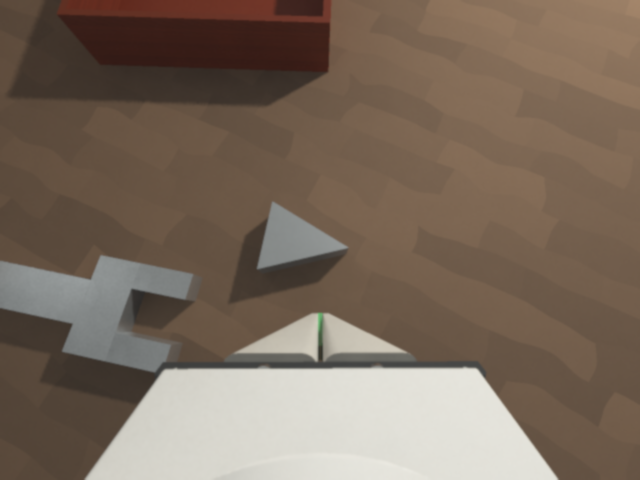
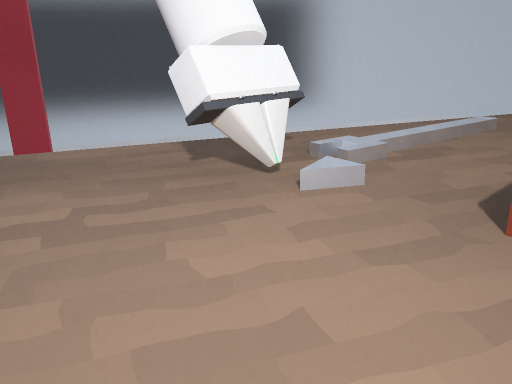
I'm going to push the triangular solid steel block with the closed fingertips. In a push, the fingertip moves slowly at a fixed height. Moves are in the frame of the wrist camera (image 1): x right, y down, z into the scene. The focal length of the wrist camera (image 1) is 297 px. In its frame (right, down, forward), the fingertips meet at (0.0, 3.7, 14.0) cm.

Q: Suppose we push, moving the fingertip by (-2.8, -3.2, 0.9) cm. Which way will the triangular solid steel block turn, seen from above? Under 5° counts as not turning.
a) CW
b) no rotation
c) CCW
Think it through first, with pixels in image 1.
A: The push goes from (320, 319) to (264, 251).
In image 1, it goes mostly up.
The center of mass is at (293, 242).
The push's line passes left of the center of mass.
Pushing up, left of the center of mass, turns it clockwise.
Answer: a
